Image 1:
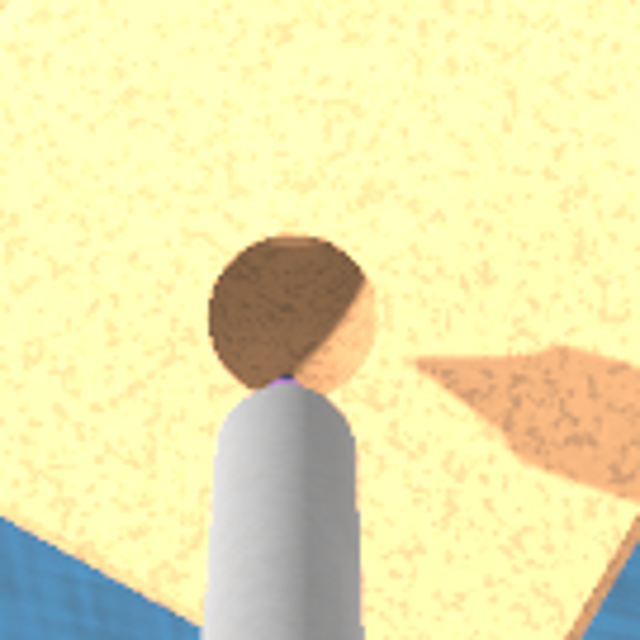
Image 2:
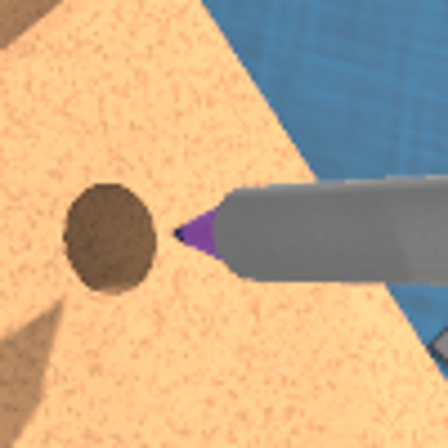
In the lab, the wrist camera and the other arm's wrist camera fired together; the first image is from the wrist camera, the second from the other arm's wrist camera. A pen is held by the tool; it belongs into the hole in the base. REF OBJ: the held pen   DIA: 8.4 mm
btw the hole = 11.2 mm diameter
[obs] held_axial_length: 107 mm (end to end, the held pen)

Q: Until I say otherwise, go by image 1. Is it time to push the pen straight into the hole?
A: Yes. It's lined up and straight, so push it straight in.
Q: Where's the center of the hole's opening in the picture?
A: [292, 317]
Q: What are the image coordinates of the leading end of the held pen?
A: [286, 380]
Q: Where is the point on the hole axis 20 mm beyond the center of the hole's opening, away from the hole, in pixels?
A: [292, 445]
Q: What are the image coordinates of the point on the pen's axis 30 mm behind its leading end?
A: [283, 608]
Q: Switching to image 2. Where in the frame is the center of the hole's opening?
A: [110, 238]
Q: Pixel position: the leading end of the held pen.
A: [175, 234]
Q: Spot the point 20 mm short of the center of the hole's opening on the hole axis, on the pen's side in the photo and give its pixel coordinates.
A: [241, 237]
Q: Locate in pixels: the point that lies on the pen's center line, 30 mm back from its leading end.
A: [415, 230]
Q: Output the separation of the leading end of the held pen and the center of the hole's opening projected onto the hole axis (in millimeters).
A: 10.3 mm
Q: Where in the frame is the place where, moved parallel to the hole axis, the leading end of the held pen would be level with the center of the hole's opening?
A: [111, 235]
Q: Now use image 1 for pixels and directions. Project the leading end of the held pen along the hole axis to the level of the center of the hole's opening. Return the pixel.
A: [287, 318]
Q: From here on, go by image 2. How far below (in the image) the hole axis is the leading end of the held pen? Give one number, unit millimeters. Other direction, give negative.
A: -0.3
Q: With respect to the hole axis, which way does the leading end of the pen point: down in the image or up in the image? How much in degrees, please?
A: 0°
